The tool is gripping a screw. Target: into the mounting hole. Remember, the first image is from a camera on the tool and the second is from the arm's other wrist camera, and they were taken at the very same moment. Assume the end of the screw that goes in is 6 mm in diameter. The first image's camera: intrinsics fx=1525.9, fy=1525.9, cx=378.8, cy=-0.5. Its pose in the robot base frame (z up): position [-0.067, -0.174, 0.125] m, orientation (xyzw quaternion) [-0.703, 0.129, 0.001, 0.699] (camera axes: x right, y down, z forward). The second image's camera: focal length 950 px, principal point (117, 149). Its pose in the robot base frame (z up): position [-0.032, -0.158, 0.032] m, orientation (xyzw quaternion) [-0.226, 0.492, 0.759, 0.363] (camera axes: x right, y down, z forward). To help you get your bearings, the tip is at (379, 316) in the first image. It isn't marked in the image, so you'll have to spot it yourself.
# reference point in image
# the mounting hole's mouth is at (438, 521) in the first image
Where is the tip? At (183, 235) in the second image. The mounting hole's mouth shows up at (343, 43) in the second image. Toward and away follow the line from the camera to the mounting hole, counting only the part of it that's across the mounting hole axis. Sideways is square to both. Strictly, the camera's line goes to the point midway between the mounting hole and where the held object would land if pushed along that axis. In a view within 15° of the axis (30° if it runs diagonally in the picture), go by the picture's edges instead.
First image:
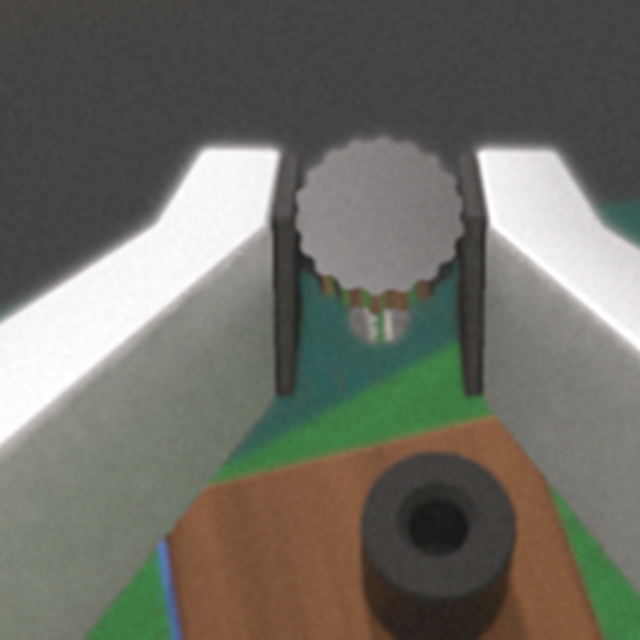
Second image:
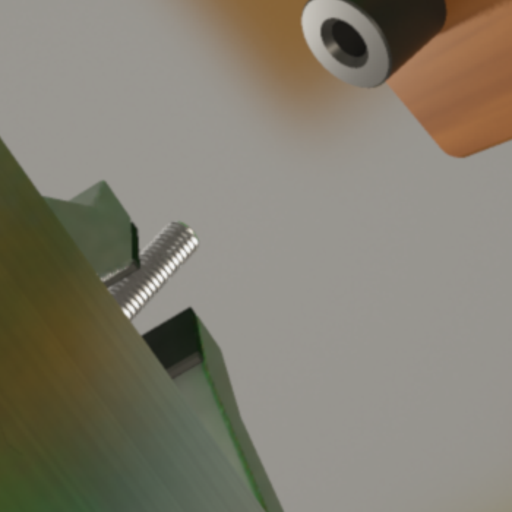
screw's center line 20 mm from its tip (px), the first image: (379, 233)
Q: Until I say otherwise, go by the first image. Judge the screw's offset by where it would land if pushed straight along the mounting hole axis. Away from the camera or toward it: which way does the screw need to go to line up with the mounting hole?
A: toward
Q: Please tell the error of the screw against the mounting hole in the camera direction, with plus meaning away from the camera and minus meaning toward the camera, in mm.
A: +1.1 mm
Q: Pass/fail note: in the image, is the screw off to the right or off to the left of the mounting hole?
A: Off to the left
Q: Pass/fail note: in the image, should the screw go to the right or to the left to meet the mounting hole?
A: To the right
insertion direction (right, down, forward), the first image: [0.00, 0.69, 0.72]
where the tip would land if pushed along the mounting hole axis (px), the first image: (378, 510)
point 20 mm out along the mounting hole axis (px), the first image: (444, 438)
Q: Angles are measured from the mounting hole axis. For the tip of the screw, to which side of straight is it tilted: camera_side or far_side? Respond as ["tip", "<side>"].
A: ["tip", "far_side"]
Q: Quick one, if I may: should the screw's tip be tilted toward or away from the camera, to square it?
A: Toward
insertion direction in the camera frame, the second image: [0.72, -0.59, 0.37]
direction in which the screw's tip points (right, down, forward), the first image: [0.00, 0.53, 0.85]
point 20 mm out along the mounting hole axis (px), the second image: (262, 113)
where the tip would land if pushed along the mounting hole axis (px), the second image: (359, 79)
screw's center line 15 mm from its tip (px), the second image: (122, 300)
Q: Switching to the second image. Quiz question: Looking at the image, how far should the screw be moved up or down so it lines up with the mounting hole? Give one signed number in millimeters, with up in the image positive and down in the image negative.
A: +6.2 mm
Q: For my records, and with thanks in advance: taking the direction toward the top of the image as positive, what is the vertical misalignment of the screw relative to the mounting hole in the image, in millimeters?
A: -6.2 mm
